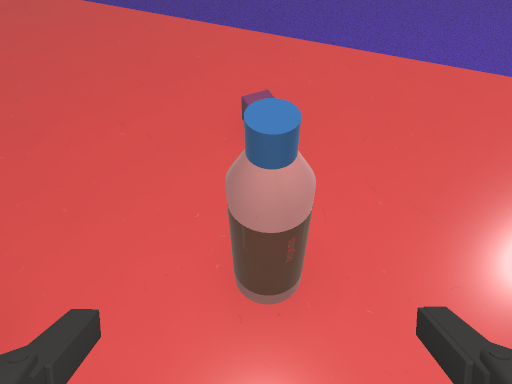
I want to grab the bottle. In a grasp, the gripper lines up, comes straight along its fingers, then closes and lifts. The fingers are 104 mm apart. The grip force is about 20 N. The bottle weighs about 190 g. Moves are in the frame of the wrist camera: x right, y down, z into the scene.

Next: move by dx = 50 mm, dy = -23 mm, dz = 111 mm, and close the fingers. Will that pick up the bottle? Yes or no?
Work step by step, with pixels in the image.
Open fingertips: (254, 225) and (424, 224)
Their height above the table: 80 mm
Way in: a finger hits the bottle at (252, 226).
Answer: No

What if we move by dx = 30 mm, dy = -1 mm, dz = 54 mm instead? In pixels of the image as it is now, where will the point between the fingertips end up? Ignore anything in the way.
(320, 280)

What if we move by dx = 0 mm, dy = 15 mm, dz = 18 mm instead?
(257, 347)

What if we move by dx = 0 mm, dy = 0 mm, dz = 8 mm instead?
(258, 314)

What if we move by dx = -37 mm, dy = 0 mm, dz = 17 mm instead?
(158, 306)

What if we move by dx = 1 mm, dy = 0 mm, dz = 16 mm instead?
(260, 306)

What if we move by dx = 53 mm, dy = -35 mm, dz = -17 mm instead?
(443, 220)
